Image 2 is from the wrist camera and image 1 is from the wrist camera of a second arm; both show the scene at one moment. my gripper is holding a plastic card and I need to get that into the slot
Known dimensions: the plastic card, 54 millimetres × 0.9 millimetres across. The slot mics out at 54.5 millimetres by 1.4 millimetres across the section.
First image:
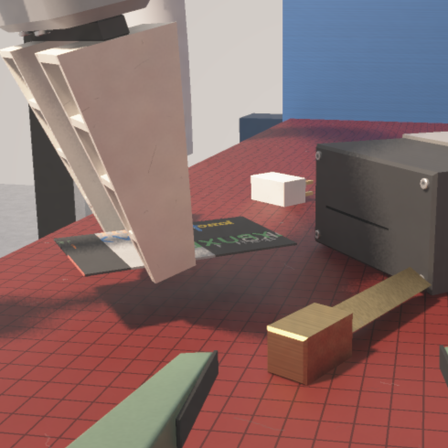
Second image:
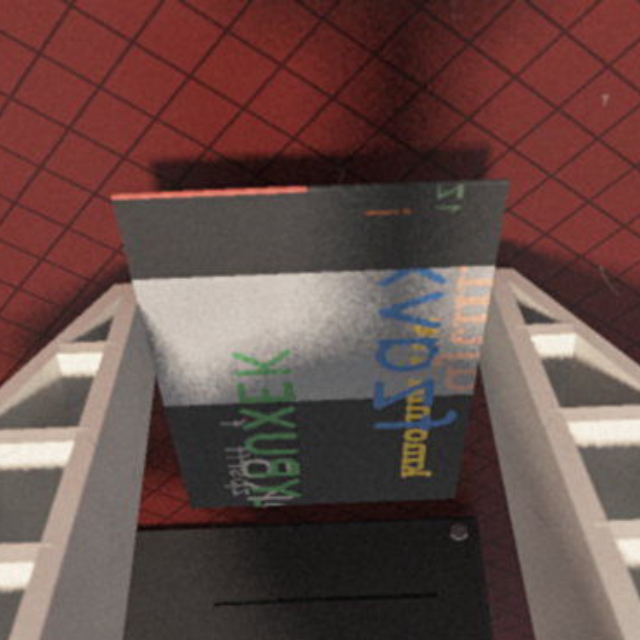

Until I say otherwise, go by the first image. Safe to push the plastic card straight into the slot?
Yes. It's lined up and straight, so slide it straight in.
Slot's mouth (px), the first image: [355, 217]
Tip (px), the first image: [268, 229]
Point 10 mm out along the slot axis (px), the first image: [337, 219]
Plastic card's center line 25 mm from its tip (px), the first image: [216, 236]
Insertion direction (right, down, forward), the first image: [0.84, -0.10, 0.53]
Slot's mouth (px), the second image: [326, 599]
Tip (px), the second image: [322, 501]
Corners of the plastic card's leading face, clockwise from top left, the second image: [197, 504], [447, 495], [447, 499], [197, 508]
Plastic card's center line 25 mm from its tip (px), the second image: [319, 434]
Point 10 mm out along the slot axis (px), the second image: [325, 581]
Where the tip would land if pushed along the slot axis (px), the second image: [326, 598]
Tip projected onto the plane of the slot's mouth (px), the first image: [355, 217]
